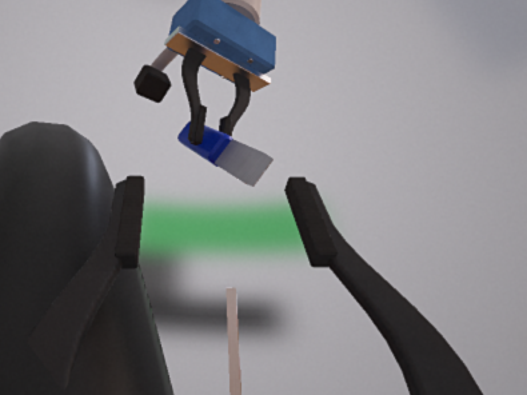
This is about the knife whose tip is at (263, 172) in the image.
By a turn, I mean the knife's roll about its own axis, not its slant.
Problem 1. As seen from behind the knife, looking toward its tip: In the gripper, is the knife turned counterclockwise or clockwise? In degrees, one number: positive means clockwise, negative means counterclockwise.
-16
